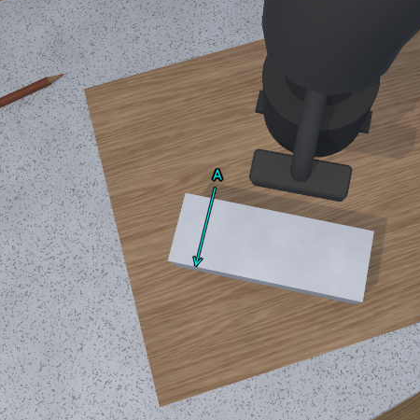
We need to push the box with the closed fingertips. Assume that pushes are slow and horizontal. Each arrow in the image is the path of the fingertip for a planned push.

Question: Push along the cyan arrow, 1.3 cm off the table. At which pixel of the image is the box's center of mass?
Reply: (271, 249)

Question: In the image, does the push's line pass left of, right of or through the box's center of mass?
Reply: Left of it

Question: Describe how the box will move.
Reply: It slides, and turns counterclockwise by about 30° (seen from above).
